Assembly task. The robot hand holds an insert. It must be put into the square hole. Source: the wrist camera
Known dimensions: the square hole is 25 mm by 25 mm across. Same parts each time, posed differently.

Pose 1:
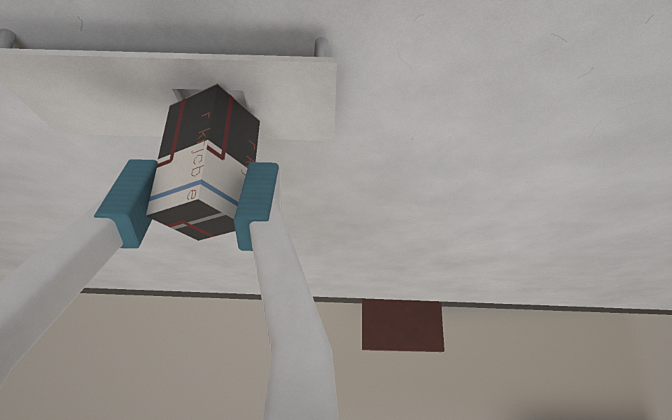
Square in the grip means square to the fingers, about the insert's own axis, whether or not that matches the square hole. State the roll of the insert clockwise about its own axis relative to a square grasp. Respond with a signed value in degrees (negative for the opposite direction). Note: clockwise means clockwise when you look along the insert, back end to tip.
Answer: -31
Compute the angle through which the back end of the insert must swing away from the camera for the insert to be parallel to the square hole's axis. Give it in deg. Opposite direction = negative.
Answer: 6
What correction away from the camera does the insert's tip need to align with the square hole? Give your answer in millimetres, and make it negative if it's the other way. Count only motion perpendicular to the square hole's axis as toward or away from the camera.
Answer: 2.9
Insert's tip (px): (215, 113)

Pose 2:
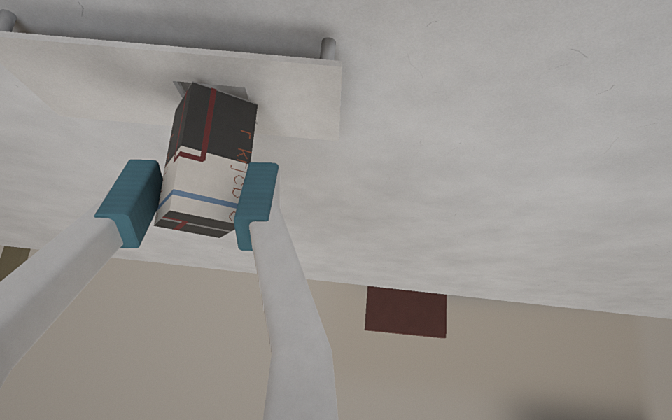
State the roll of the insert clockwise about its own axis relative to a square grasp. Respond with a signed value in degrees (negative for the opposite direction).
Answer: 31
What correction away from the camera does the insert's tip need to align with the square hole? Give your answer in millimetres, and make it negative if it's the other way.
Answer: 2.4
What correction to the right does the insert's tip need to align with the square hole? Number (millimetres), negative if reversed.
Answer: 0.7
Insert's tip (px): (215, 107)

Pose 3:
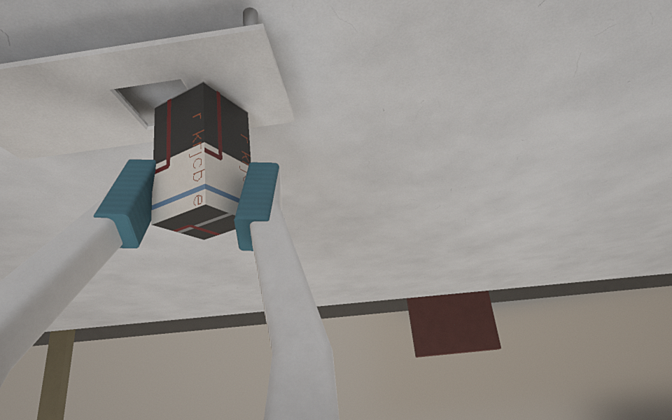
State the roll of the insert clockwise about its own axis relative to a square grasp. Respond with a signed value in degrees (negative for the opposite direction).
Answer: -30
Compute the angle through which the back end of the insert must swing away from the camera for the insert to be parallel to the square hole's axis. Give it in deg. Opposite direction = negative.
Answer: -1
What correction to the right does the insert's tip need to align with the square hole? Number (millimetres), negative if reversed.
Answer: -14.5
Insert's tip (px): (202, 109)

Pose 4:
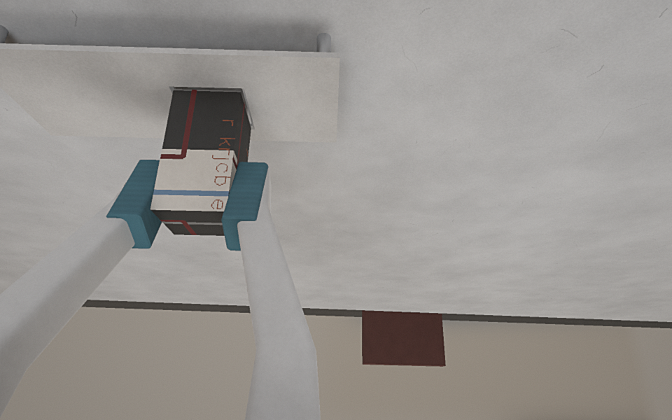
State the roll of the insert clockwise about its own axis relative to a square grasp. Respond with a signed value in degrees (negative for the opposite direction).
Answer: 0
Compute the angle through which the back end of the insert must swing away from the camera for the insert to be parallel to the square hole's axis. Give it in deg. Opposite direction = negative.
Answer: 0
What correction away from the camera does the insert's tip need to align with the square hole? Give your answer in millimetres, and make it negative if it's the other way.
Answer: 0.0
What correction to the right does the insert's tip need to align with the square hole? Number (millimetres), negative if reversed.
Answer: 0.0
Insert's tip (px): (214, 109)

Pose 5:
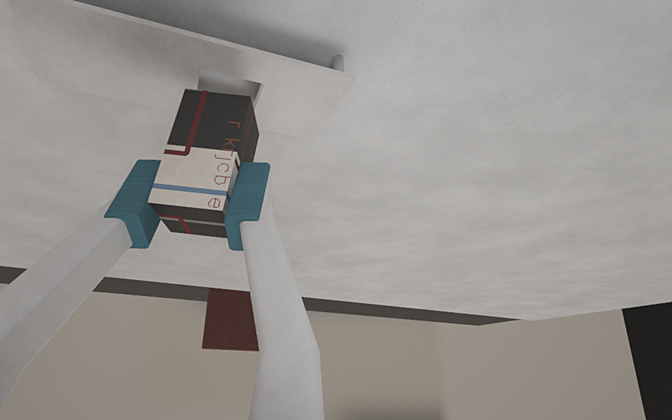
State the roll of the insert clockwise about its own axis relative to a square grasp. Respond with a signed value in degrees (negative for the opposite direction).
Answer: 0
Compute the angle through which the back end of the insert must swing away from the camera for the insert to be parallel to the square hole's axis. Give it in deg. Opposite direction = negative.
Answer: 3
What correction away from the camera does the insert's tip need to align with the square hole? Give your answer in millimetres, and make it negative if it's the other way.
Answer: 14.8
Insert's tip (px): (224, 112)

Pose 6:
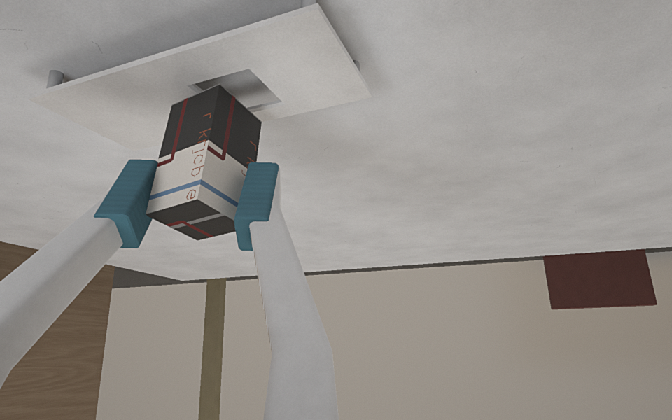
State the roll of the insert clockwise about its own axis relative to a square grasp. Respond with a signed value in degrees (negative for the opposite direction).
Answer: -31
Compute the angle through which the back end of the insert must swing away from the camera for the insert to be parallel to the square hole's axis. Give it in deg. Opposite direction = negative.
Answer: 9
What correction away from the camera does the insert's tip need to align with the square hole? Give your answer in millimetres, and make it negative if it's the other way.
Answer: -5.0
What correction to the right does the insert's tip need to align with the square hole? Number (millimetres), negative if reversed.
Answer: 7.4
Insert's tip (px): (217, 113)

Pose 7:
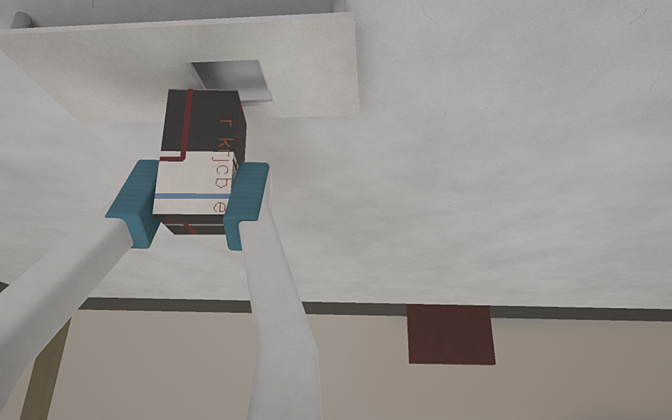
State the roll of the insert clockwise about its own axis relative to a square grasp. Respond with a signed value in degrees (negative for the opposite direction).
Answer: 2
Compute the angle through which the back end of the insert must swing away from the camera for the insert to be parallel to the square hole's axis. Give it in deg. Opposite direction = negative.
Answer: -3
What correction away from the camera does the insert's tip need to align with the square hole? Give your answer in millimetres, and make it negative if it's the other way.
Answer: -6.2
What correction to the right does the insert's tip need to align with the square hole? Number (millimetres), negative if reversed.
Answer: 7.1
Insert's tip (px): (210, 107)

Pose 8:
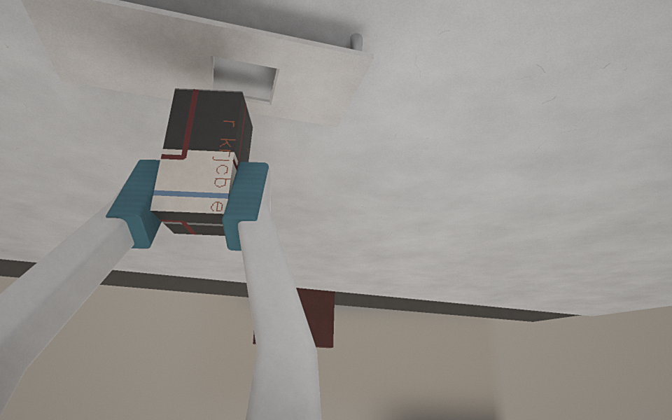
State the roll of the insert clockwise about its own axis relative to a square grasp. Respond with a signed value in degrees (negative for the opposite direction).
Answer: 0
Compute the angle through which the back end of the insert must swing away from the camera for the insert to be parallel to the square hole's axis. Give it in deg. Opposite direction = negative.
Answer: 0
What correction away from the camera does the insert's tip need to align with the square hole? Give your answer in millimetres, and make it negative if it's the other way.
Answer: 8.2
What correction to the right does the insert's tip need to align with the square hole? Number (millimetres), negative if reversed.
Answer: 9.0
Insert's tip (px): (216, 108)
